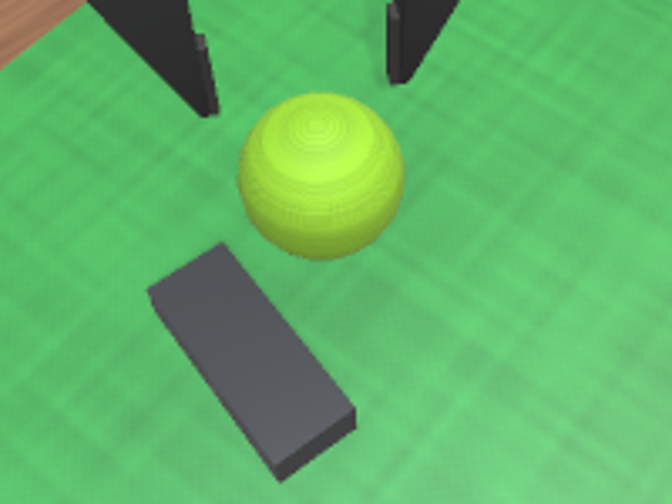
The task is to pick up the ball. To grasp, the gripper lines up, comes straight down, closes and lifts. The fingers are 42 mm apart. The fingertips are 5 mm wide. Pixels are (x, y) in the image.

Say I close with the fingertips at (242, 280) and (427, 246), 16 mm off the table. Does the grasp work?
No
